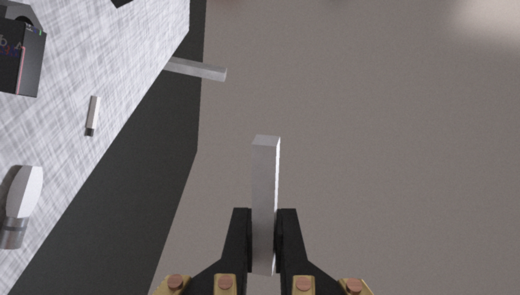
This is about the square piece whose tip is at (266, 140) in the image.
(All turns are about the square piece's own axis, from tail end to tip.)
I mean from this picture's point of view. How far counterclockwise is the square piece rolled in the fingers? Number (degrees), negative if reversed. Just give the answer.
-10
